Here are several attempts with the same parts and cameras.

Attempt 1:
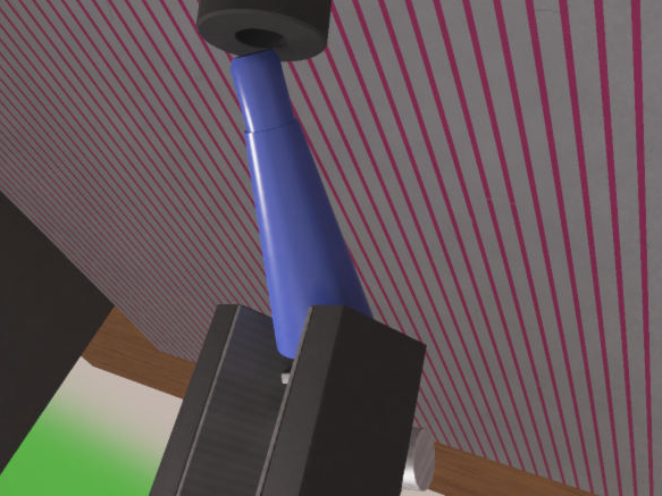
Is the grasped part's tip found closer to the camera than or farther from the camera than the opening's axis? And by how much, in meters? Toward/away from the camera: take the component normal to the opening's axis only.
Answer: Farther, 0.0017 m

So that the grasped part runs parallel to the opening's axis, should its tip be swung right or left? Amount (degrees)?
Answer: Right, 22.2°

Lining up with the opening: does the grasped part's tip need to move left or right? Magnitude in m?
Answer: Right, 0.0010 m
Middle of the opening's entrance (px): (261, 39)
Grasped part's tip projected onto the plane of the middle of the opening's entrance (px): (253, 42)
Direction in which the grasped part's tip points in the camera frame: [-0.23, -0.95, -0.21]

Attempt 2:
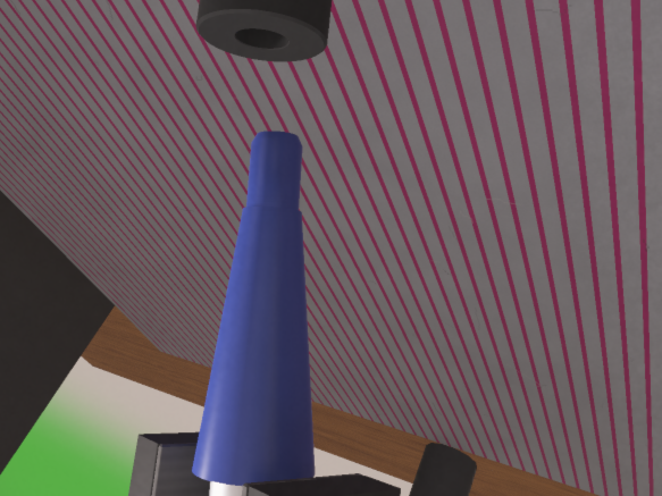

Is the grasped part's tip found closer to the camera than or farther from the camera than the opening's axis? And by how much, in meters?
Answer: Farther, 0.0027 m

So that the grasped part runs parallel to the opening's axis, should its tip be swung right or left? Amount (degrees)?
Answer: Right, 2.7°

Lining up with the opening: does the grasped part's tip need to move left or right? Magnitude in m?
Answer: Left, 0.0038 m
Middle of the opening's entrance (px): (261, 39)
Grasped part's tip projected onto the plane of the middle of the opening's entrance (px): (287, 50)
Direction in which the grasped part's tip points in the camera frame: [0.05, -0.98, 0.21]

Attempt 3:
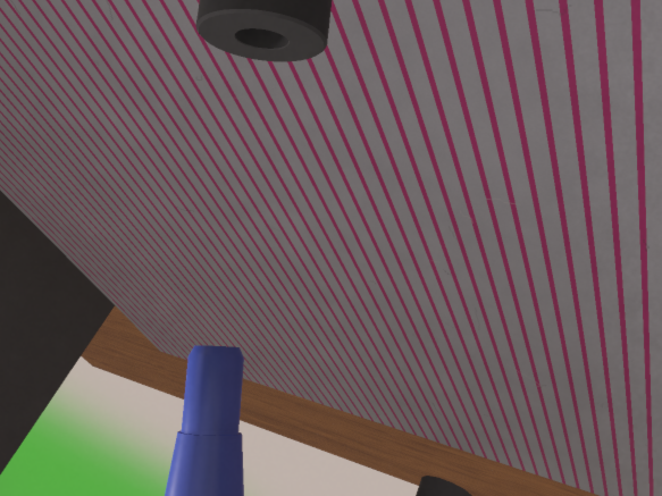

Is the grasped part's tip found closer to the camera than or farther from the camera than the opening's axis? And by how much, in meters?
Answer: Farther, 0.0027 m

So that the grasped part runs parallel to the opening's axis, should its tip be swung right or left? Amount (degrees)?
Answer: Right, 2.7°

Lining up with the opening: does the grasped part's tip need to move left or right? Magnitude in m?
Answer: Right, 0.0006 m
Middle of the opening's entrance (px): (261, 39)
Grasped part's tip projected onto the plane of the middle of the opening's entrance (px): (256, 45)
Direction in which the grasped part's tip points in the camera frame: [0.04, -0.96, 0.29]

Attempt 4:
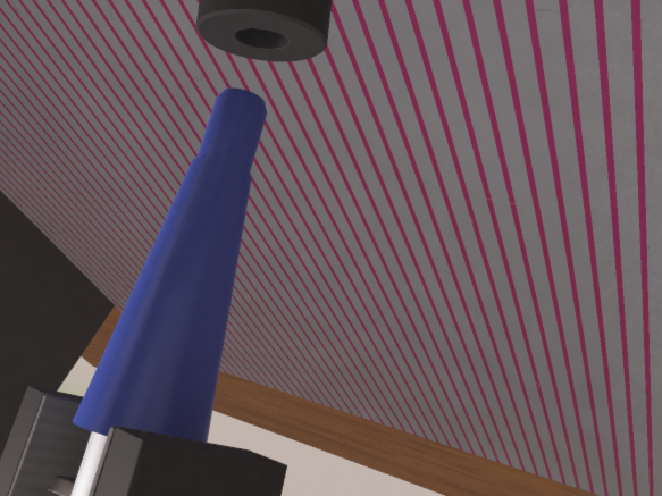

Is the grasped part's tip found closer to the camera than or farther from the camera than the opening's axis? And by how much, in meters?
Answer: Closer, 0.0008 m

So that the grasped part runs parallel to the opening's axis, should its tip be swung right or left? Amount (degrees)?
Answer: Left, 8.8°

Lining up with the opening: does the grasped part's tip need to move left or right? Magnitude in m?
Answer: Right, 0.0013 m
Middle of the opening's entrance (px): (261, 39)
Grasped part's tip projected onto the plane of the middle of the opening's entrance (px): (252, 35)
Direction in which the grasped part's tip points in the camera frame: [0.23, -0.92, 0.32]

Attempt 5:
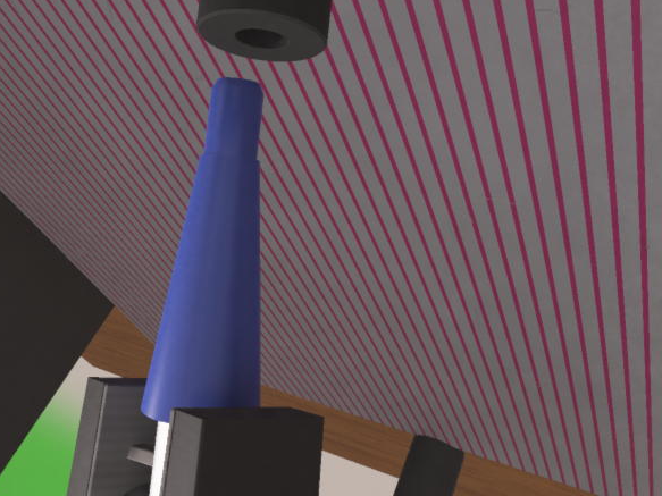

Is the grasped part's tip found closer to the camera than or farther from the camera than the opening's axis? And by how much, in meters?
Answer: Closer, 0.0001 m

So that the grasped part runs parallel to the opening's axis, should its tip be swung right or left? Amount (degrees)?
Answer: Right, 1.1°

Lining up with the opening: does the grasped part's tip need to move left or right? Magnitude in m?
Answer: Right, 0.0023 m
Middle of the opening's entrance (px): (261, 39)
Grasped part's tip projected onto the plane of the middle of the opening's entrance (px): (245, 36)
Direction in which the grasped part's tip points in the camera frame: [0.10, -0.99, 0.09]

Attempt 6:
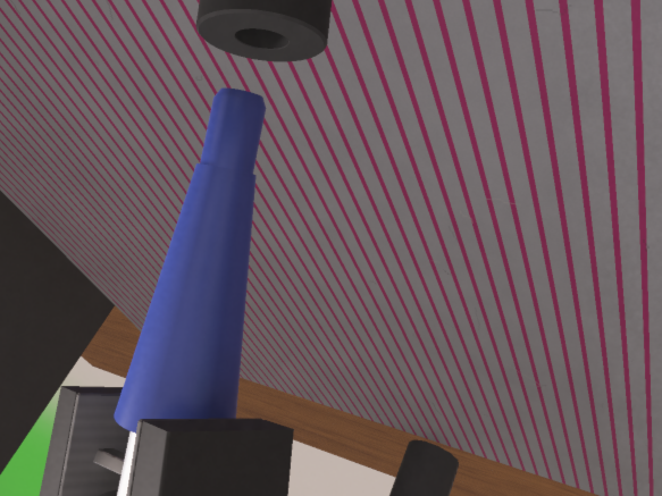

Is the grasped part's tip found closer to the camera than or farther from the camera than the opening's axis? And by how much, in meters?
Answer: Closer, 0.0009 m

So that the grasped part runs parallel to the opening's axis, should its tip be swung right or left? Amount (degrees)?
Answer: Left, 3.8°

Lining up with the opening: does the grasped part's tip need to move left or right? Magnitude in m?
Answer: Right, 0.0017 m
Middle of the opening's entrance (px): (261, 39)
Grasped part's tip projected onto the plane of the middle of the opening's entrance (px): (249, 35)
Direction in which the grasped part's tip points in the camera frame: [0.18, -0.98, 0.09]

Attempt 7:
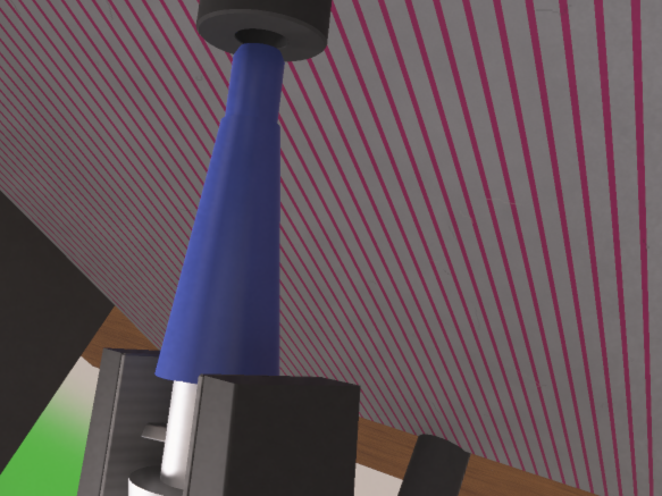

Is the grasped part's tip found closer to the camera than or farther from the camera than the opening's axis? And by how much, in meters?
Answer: 0.0000 m

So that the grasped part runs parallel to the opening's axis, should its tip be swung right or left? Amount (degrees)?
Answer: 0.0°

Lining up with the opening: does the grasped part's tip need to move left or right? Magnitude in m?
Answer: 0.0000 m
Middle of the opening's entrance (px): (261, 39)
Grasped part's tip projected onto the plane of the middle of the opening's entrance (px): (261, 39)
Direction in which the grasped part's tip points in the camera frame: [0.10, -0.97, 0.21]
